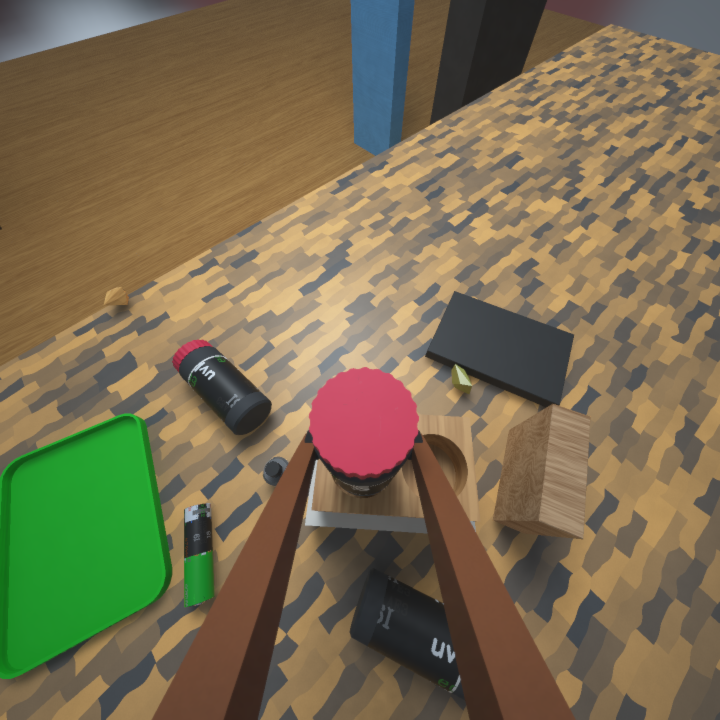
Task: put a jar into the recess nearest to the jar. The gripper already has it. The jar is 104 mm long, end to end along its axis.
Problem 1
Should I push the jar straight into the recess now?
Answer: Yes. It's lined up and straight, so slide it straight in.
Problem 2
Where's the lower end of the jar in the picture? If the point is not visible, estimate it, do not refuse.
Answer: (363, 461)
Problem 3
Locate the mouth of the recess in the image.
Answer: (362, 462)
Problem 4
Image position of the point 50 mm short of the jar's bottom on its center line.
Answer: (363, 446)
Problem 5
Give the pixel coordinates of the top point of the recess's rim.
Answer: (362, 429)
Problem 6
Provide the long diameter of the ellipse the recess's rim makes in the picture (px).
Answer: 68 px
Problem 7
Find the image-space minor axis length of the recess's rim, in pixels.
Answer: 65 px
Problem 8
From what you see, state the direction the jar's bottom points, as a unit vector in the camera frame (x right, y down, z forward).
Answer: [0.00, 0.46, 0.89]
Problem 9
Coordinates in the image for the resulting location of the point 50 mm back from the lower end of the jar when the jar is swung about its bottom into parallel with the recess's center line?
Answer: (363, 445)
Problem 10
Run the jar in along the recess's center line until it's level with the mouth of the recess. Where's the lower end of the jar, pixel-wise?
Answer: (363, 463)
